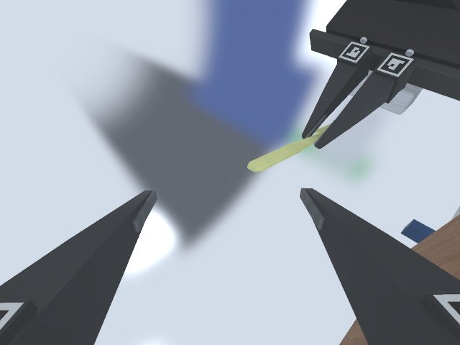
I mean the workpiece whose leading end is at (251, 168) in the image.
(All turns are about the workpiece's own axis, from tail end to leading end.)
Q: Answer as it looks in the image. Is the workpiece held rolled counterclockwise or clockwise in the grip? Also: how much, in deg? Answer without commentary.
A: counterclockwise, 15 degrees
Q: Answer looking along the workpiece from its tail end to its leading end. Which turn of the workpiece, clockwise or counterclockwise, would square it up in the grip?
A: counterclockwise
